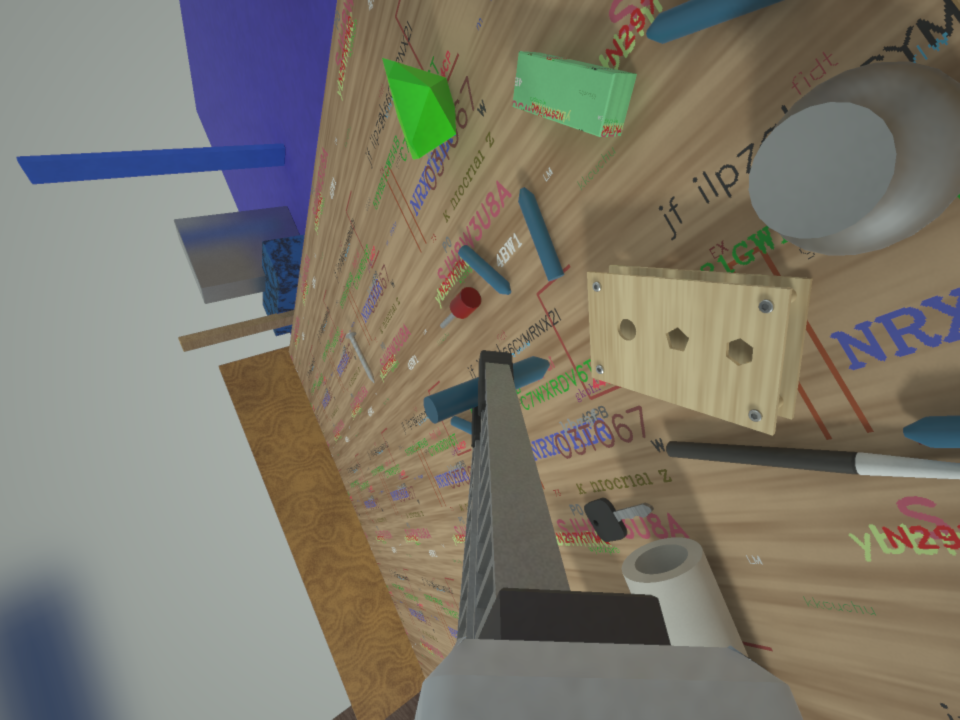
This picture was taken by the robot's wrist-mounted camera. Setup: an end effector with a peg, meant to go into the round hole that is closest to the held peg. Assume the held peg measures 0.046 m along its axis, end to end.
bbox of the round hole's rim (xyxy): [617, 318, 636, 340]
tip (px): (546, 363)
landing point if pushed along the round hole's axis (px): (627, 329)
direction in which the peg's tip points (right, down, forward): [0.80, -0.29, 0.52]
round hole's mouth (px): (626, 329)
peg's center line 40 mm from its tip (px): (447, 403)
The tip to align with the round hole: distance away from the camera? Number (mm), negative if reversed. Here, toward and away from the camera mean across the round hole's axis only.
1
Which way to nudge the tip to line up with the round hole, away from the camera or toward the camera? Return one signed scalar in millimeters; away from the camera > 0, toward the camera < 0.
1
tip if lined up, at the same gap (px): (545, 363)
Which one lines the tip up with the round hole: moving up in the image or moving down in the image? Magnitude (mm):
0 mm
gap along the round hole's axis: 44 mm
